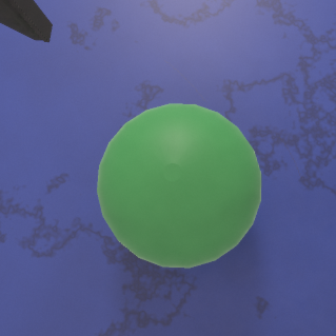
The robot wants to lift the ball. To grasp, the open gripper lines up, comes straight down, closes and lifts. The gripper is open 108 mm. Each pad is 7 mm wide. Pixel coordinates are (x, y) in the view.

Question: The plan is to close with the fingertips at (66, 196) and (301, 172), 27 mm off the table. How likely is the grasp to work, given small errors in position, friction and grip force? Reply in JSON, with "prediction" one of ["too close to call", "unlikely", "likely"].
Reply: {"prediction": "likely"}
